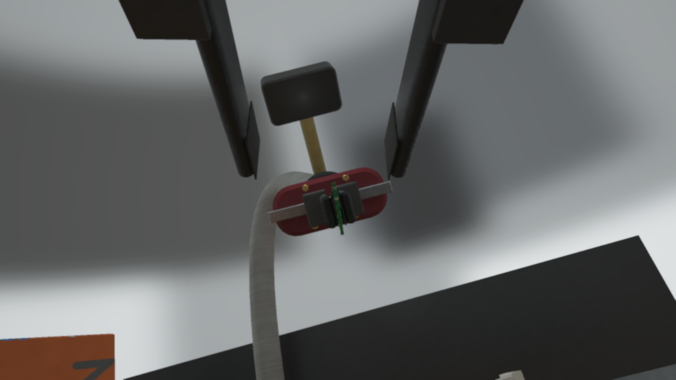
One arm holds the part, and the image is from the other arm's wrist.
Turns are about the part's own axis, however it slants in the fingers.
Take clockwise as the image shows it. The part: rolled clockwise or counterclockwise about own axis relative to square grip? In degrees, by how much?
Clockwise, 4.9°

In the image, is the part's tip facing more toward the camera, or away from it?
Toward

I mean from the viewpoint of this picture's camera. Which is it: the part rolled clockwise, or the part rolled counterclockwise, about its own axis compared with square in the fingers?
Clockwise
